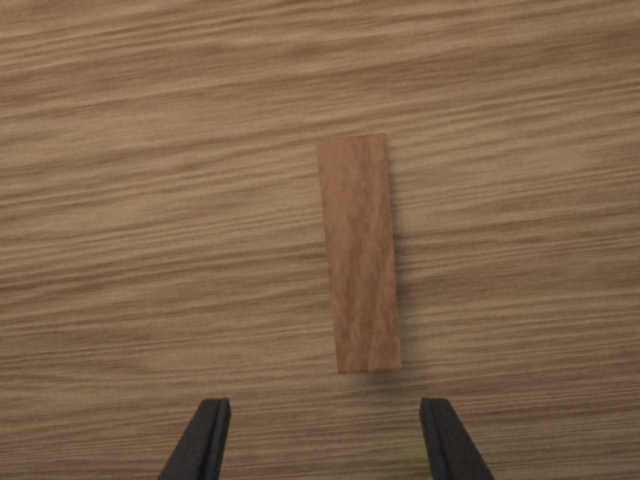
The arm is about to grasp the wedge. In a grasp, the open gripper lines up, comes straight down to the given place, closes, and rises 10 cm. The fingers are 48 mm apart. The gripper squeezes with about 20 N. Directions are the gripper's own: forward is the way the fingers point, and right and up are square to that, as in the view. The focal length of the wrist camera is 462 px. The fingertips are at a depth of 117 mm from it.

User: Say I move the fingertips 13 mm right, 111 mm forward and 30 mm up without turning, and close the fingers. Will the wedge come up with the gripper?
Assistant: No.
